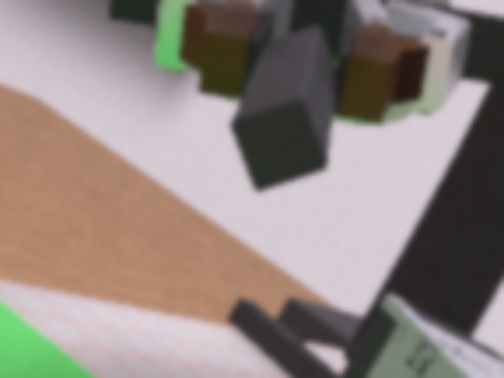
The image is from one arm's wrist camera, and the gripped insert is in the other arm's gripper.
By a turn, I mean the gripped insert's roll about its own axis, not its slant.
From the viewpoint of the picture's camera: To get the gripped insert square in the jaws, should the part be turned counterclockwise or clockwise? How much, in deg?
clockwise, 28.0 deg
